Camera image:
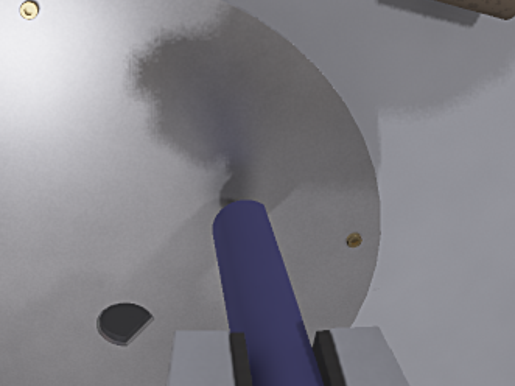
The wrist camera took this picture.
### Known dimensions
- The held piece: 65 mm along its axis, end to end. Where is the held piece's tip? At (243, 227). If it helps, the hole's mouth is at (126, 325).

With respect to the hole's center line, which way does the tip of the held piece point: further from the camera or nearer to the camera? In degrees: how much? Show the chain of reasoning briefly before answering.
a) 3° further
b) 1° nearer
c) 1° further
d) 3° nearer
Tip at (243, 227)
50 mm back along its center line: (281, 373)
If it were straight, that would be at (277, 384)
The difference has a component of 10.4 px nearer to the camera
At about 3.85 px/mm, that's 10.4 / 3.85 = 2.7 mm
Its back end leans asin(2.7 / 50) = 3° that way, so its tip points further from the camera
=> a
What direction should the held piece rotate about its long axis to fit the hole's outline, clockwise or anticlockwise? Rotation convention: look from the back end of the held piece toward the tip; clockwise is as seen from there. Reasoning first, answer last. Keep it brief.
Across its tip, its midline runs from (219, 227) to (268, 227)
Matched to the hole, that would run from (224, 214) to (262, 240)
So it's rolled about 36° anticlockwise
=> clockwise
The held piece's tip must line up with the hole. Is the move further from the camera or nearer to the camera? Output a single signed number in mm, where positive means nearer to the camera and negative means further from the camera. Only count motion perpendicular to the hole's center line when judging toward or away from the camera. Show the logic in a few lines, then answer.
Tip at (243, 227), hole at (126, 325)
Gap along the axis ≈ 10.0 mm
Pushed straight in, it lands at (238, 206)
Its miss has a component of 111.7 px nearer to the camera
Scale that way ≈ 2.97 px/mm
Offset = 111.7 / 2.97 = 37.6 mm
=> -37.6
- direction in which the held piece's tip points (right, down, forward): [-0.02, -0.44, 0.90]
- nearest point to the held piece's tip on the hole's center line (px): (124, 349)
